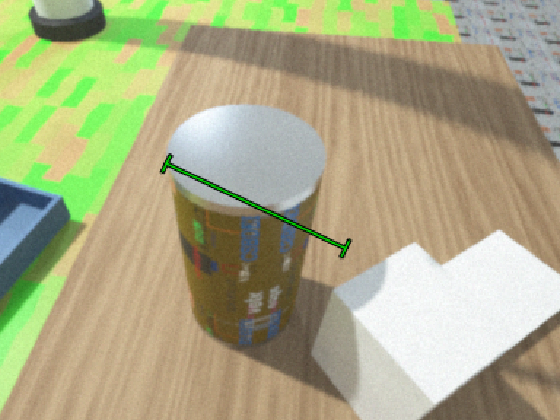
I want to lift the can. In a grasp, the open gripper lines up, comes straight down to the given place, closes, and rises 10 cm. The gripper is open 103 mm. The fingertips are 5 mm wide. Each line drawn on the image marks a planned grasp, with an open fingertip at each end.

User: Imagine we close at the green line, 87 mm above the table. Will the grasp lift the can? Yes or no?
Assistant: Yes
